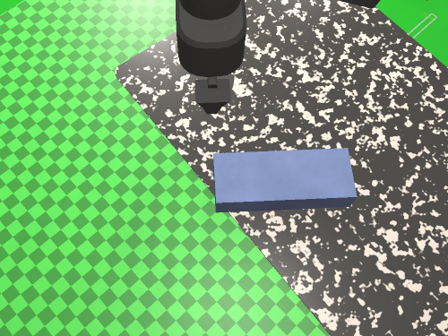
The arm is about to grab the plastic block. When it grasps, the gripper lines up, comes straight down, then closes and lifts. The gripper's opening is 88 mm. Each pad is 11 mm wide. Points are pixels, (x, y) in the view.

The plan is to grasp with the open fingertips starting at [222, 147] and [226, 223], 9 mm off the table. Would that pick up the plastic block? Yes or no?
Yes
